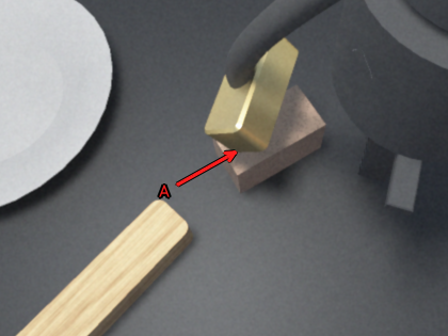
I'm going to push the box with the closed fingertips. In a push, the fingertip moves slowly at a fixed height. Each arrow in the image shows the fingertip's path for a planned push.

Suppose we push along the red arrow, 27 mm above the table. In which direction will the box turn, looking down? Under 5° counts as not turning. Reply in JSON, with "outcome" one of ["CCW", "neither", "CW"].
{"outcome": "neither"}
